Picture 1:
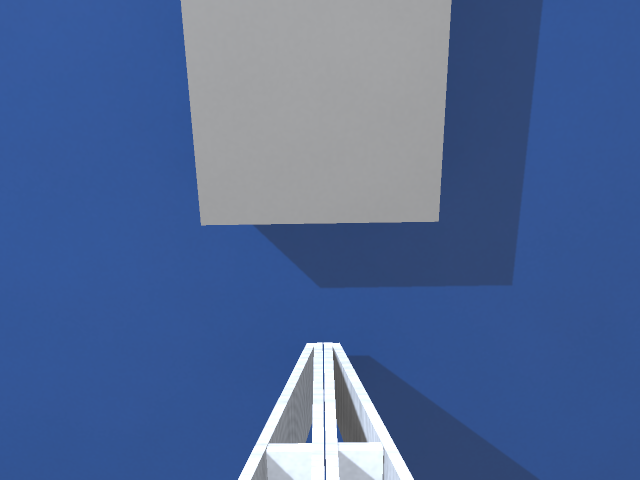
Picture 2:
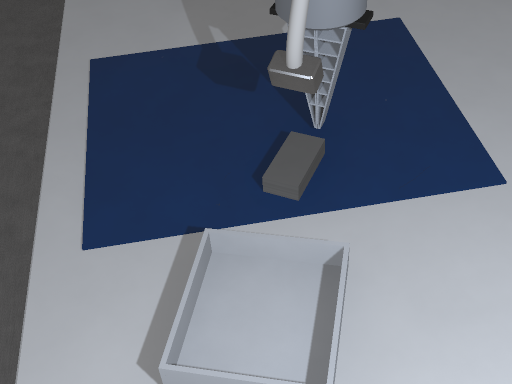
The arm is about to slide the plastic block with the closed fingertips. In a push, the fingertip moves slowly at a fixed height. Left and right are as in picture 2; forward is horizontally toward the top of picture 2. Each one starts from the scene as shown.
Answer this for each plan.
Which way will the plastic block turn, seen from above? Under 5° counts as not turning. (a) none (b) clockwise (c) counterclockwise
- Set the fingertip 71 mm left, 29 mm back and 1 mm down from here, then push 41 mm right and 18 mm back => b
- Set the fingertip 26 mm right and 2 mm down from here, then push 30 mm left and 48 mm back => b
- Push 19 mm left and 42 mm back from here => a
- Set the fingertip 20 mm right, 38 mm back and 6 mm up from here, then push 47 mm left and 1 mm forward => c
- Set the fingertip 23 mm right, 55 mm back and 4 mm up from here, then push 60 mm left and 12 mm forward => c
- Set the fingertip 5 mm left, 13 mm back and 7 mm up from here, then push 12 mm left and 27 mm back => a
